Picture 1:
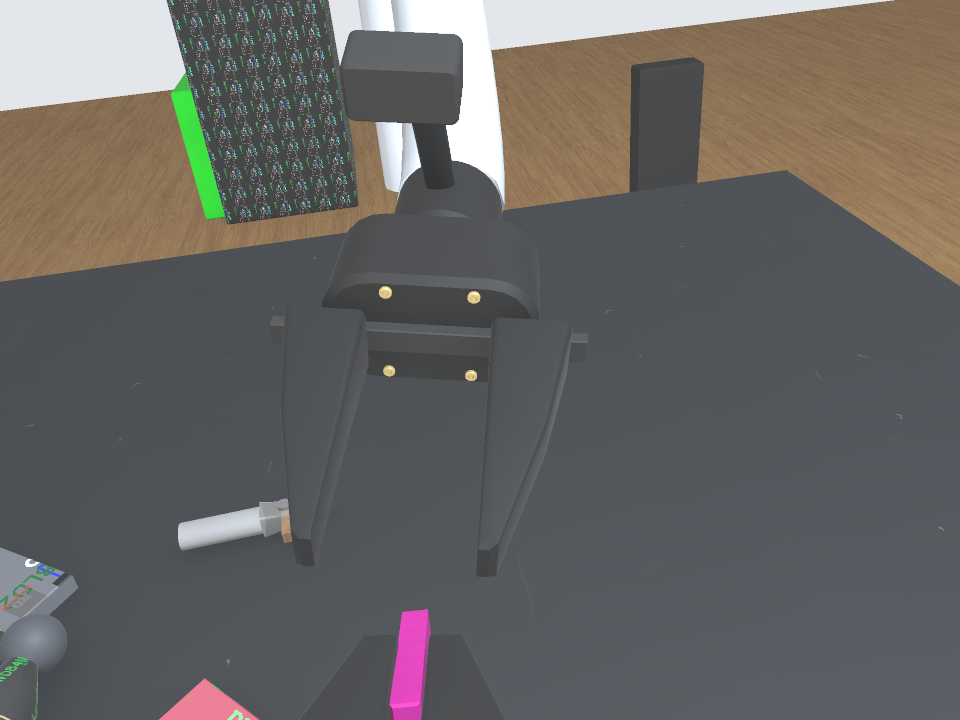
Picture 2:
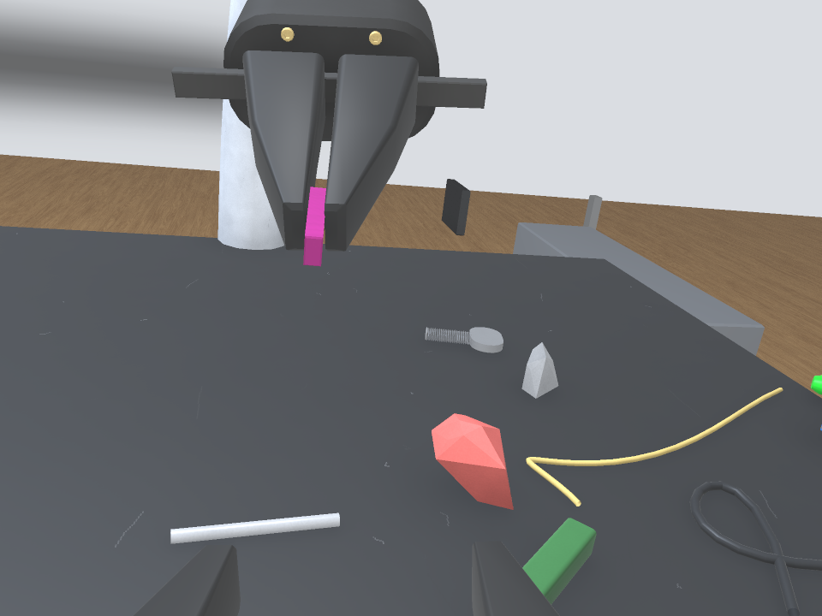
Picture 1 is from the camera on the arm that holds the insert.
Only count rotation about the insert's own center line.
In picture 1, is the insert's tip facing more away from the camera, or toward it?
away
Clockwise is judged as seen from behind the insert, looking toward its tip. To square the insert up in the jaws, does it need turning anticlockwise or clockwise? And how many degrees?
4.8° clockwise
